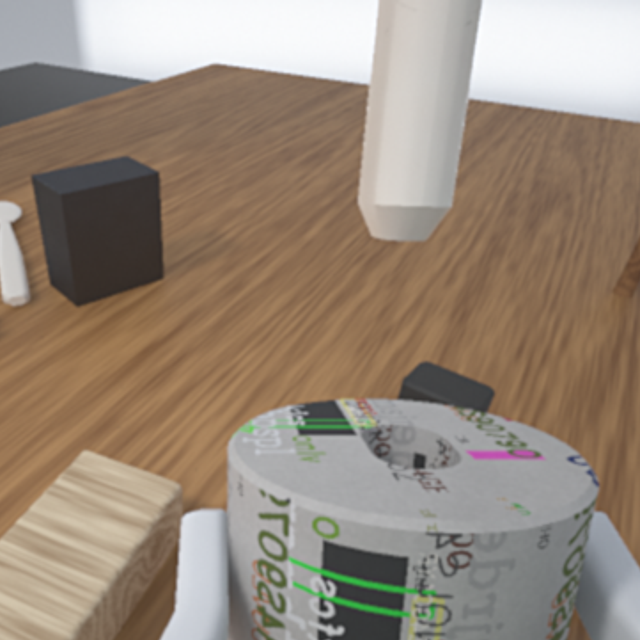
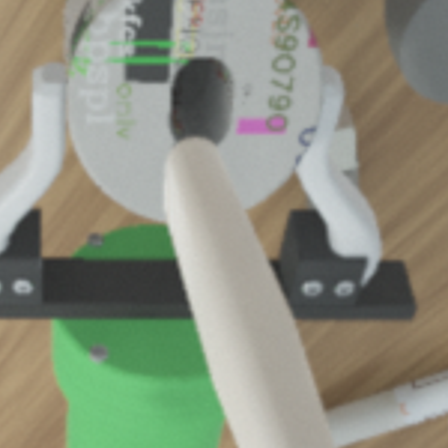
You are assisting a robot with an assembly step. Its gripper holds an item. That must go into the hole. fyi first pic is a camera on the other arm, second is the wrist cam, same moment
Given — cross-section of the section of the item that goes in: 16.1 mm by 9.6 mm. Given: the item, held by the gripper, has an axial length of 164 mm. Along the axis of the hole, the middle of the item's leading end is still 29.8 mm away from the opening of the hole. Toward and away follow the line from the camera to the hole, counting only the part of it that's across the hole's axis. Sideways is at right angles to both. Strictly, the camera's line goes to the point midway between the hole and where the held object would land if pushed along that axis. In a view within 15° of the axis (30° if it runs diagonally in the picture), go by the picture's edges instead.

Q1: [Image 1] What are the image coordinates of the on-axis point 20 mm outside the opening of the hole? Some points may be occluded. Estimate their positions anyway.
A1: [422, 310]

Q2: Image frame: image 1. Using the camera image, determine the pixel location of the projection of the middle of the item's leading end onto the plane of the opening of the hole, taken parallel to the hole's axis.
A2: [379, 455]

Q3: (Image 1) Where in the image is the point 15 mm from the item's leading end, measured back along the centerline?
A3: [414, 105]

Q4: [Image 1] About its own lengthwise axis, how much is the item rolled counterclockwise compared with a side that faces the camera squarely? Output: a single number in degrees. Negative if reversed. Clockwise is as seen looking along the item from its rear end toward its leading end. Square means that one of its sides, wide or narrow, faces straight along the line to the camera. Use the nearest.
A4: 15

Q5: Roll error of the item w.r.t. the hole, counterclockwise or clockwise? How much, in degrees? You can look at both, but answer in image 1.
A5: 0 degrees

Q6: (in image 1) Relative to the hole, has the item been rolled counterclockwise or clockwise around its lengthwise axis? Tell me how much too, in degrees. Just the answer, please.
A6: 0 degrees

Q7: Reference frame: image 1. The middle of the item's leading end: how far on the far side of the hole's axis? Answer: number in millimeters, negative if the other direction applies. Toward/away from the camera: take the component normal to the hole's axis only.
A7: -6.0

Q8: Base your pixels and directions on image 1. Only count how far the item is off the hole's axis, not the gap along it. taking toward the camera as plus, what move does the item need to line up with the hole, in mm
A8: -6.0 mm

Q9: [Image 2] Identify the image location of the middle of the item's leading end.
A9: [188, 173]

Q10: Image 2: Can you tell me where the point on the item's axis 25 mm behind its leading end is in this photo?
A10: [210, 232]

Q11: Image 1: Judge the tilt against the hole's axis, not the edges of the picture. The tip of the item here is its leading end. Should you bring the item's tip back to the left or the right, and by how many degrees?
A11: The right, 2°

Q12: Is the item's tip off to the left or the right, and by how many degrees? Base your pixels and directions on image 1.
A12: The left, 2°

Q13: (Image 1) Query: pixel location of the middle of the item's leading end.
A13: [397, 237]

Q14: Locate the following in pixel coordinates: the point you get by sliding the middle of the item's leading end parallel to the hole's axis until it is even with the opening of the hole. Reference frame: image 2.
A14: [172, 127]

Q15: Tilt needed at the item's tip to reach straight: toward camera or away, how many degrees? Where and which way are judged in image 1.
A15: Toward, 3°

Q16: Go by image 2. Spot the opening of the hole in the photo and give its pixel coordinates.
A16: [201, 105]

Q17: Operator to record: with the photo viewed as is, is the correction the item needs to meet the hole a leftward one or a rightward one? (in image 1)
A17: Rightward

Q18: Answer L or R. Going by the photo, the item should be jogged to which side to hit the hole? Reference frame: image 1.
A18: R

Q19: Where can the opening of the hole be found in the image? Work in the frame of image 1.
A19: [408, 444]

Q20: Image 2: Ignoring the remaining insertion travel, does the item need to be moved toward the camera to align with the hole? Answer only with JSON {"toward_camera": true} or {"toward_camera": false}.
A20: {"toward_camera": true}
